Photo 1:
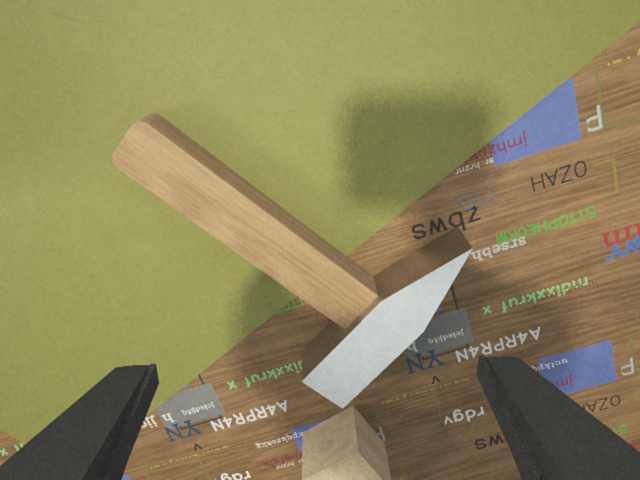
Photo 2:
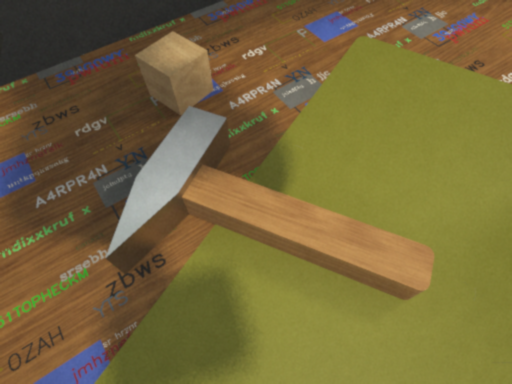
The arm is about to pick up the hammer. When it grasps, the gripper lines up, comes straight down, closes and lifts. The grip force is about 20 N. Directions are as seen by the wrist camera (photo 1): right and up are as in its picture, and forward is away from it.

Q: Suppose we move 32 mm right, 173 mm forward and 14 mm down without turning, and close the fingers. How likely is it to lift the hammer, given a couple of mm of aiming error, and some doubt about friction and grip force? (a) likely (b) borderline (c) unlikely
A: b

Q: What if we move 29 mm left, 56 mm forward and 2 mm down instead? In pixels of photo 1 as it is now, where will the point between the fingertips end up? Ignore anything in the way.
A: (232, 335)

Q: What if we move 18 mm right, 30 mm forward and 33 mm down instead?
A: (382, 457)

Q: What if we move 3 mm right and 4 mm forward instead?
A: (329, 365)

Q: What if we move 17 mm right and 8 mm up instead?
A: (393, 335)
